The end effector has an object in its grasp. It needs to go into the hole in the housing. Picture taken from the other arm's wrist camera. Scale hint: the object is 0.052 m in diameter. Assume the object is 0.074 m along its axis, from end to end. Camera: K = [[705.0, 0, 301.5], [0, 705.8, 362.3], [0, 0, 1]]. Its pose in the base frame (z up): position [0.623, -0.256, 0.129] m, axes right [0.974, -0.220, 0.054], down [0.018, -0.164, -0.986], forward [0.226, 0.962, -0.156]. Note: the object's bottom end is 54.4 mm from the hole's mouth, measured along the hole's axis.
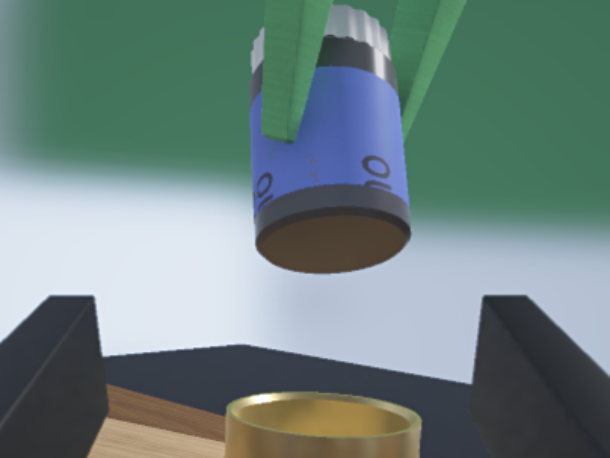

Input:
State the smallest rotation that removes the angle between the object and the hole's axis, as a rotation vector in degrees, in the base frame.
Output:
[24, 1, 0]

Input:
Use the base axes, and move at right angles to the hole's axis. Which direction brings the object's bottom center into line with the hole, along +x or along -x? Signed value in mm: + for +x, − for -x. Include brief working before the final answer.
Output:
Move right ≈ 0.1 mm, along [0.96, -0.26, 0.00]
Move to the far side ≈ -6.5 mm, along [0.26, 0.96, 0.00]
x: 0.1 × 0.96 + -6.5 × 0.26 = -1.6 mm
Final answer: -1.6

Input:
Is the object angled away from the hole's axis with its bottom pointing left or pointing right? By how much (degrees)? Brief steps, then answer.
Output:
Bottom at (333, 247)
50 mm back along its center line: (324, 114)
If it were straight, that would be at (342, 90)
The difference has a component of 17.6 px left
At about 2.98 px/mm, that's 17.6 / 2.98 = 5.9 mm
Its upper end leans asin(5.9 / 50) = 7° that way, so its bottom points right
Final answer: right, 7 degrees

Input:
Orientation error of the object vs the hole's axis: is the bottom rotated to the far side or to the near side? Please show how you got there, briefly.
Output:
If it were straight, the object would be seen about 90° from end-on
It's seen about 113° from end-on
Its upper end leans 113 - 90 = 23° to the far side, so its bottom points to the near side
Final answer: near side

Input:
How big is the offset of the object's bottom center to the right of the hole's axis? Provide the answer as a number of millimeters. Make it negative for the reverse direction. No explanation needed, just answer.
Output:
-0.1

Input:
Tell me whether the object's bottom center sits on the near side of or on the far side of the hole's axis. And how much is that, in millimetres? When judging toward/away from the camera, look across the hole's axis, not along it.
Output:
Can't tell exactly from this view: somewhere between 4.0 mm to the far side and 14.0 mm to the far side. A closer look or another angle would help.

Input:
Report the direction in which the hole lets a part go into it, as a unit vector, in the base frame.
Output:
[0.00, 0.00, -1.00]

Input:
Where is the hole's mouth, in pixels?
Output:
(323, 411)

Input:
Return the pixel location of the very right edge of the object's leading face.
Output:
(405, 243)

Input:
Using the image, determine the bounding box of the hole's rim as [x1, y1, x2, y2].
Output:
[237, 394, 410, 434]

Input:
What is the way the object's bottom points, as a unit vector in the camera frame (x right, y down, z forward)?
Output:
[0.05, 0.97, -0.24]

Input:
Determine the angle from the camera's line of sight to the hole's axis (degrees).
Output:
77 degrees

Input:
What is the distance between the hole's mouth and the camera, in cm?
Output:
23.7 cm

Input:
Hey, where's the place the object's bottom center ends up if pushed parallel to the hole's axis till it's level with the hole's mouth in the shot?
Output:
(323, 407)

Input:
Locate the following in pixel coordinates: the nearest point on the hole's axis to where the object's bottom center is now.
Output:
(333, 247)

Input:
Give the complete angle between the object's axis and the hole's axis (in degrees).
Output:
24 degrees
